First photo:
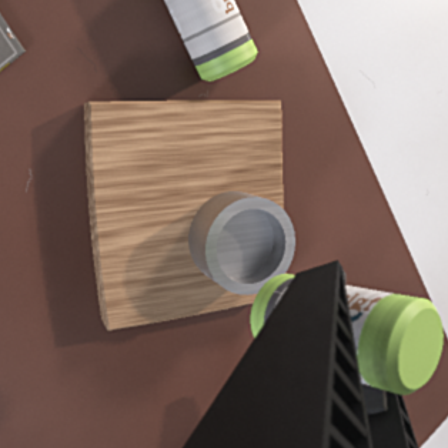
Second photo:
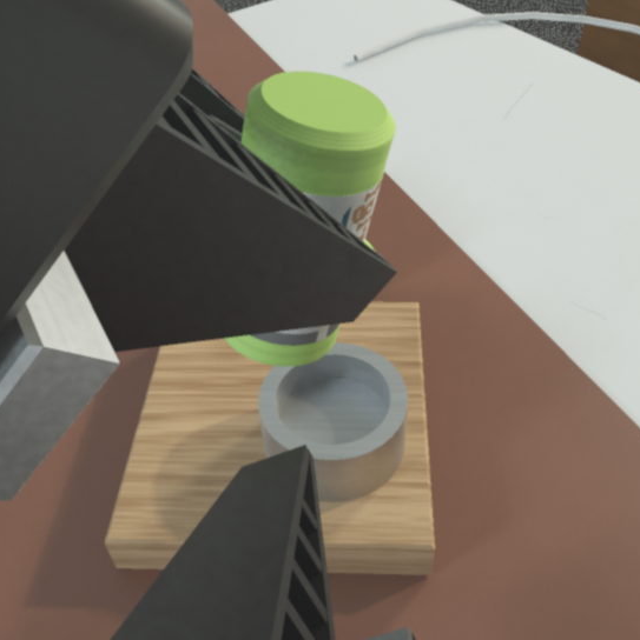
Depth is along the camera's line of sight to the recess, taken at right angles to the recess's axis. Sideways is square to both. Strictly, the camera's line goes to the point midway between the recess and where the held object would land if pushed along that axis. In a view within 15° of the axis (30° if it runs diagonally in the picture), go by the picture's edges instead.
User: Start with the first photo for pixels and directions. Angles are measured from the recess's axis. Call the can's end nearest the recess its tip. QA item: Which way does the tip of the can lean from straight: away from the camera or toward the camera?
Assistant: The tip leans 9° toward the camera.

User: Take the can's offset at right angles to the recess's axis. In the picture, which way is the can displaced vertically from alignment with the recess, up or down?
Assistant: Down

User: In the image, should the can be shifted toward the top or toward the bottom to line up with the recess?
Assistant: Toward the top

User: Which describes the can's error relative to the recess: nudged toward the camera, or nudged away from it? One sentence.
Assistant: It's nudged toward the camera.

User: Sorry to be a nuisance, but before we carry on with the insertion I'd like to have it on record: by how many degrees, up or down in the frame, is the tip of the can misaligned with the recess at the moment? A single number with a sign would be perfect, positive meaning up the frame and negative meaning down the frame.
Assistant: -11°

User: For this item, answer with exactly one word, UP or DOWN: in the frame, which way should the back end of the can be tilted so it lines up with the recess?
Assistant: DOWN
